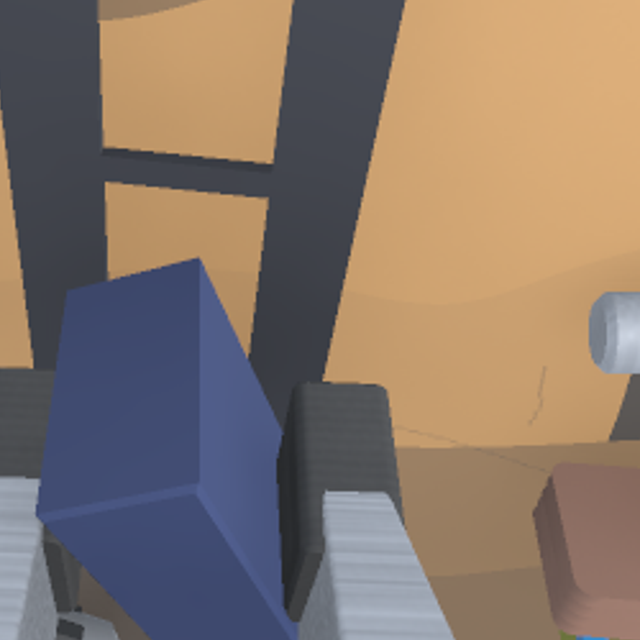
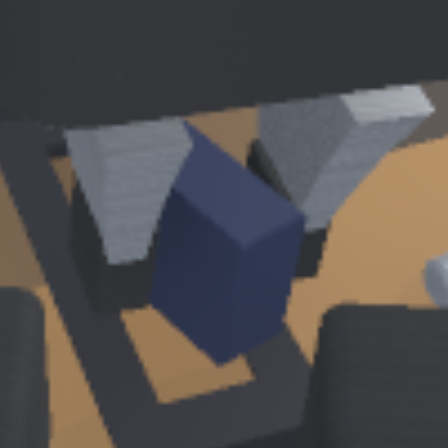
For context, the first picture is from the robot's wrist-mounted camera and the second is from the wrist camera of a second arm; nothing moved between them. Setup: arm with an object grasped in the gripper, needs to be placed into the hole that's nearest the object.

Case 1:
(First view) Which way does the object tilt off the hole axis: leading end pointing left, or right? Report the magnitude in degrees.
Left, 6°

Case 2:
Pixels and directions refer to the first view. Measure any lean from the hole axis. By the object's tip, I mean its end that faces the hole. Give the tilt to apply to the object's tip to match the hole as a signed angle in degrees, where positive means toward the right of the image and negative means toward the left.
+6°

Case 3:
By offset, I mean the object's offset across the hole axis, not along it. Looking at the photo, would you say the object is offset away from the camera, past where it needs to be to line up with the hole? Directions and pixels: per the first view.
Yes

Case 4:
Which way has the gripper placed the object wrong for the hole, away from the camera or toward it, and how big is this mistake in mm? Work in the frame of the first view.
Away from the camera, 1.6 mm.

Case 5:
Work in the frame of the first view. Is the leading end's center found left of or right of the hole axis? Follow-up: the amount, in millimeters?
Right, 1.9 mm

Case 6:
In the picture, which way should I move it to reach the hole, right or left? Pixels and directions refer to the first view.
left

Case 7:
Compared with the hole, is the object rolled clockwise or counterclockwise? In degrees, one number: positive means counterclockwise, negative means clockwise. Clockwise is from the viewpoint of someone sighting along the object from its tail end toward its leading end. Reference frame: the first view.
22

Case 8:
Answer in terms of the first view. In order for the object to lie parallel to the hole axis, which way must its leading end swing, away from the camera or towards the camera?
Away

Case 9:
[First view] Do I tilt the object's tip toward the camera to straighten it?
No.

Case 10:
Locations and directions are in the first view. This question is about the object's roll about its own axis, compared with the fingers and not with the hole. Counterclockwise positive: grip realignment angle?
-22°

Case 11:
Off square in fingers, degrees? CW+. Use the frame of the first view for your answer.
-22°
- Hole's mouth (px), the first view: [179, 311]
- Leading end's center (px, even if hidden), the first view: [186, 367]
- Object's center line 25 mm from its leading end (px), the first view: [183, 557]
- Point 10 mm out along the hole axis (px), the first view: [169, 371]
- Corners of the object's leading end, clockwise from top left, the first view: [74, 289], [196, 258], [279, 432], [178, 452]
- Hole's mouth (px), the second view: [175, 321]
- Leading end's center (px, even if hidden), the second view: [188, 296]
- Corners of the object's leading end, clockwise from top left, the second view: [101, 260], [159, 232], [276, 333], [219, 366]
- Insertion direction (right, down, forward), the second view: [-0.02, 0.75, 0.66]
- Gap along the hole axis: 7.5 mm
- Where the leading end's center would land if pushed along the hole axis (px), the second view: [188, 325]
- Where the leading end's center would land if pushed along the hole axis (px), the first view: [193, 323]
